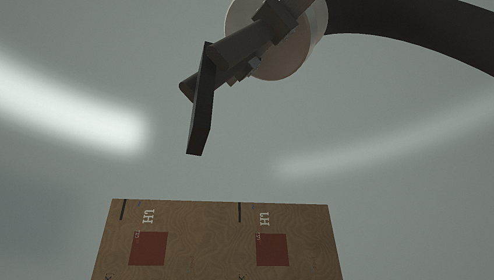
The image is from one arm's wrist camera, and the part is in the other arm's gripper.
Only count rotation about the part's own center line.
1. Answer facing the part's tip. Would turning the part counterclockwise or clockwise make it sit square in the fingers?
clockwise
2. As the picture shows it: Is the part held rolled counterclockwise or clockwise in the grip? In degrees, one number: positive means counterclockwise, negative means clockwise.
20
